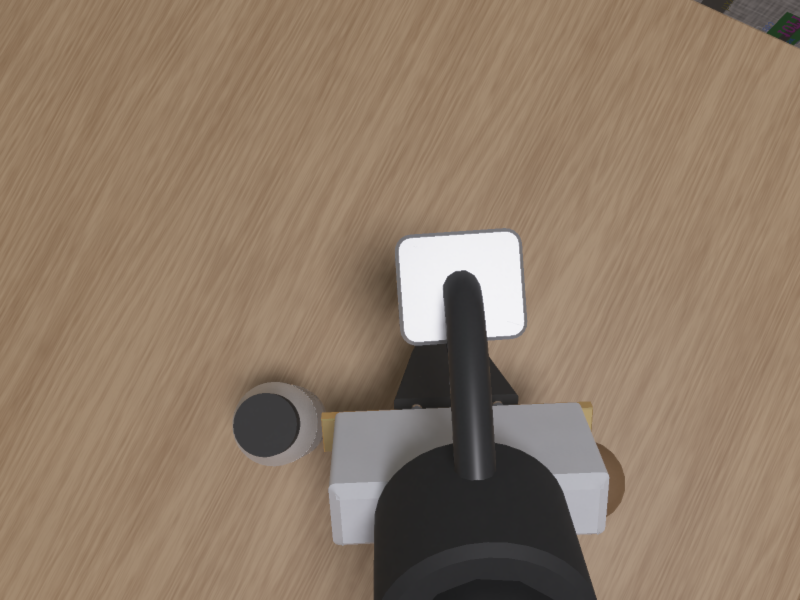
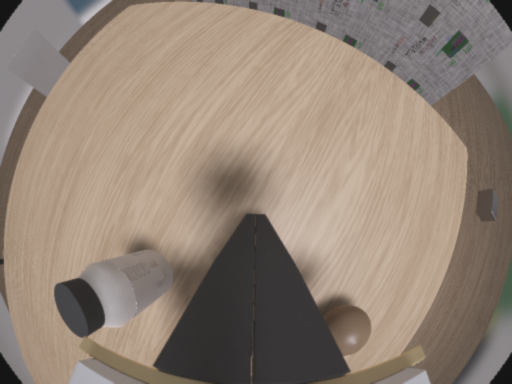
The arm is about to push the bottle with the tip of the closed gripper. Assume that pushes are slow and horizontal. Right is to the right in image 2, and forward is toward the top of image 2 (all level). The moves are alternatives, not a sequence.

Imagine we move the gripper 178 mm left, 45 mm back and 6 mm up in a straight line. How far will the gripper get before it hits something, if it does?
About 46 mm

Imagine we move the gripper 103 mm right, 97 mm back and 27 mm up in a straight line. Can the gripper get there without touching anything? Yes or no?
No

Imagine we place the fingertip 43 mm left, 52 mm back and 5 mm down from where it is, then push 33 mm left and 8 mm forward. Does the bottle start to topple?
No

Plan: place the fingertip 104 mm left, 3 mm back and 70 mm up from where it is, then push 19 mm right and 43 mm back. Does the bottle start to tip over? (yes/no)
yes
